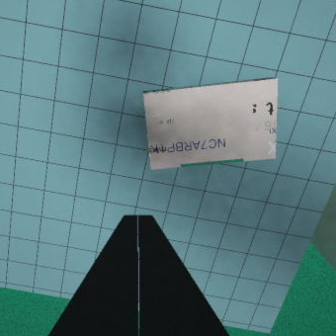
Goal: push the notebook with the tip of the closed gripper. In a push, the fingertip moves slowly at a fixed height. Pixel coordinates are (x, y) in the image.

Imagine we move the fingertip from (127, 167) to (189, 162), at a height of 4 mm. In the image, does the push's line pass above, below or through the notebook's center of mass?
Below it

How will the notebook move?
It slides, and turns counterclockwise by about 20° (seen from above).
